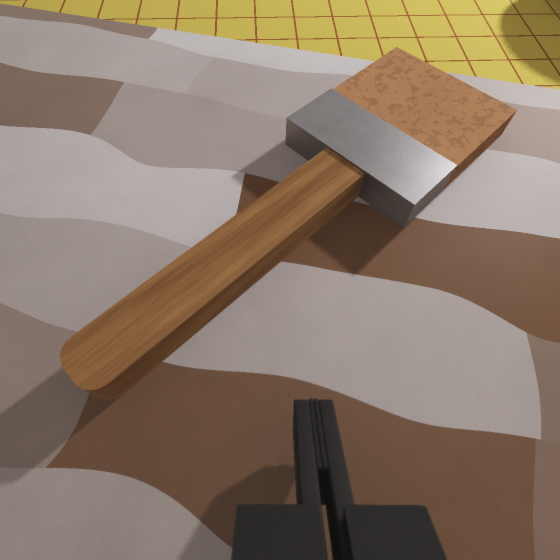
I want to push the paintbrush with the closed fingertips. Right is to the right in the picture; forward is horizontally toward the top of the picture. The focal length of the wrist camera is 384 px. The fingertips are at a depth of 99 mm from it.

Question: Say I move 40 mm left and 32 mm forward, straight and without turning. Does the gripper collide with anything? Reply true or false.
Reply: true

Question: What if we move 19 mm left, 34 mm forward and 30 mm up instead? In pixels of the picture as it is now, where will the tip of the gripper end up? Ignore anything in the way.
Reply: (234, 237)

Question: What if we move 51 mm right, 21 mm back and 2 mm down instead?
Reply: (528, 511)
